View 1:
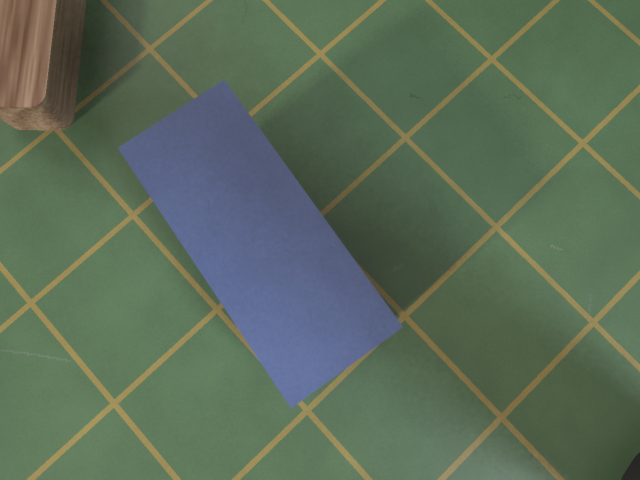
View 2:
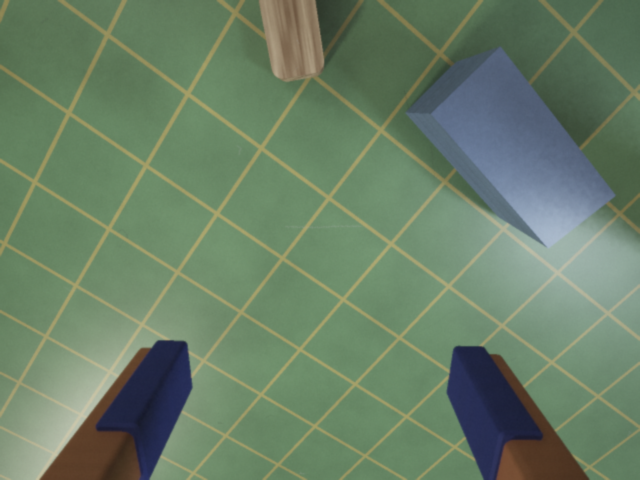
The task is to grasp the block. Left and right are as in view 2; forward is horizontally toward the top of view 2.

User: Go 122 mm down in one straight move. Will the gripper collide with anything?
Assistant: No
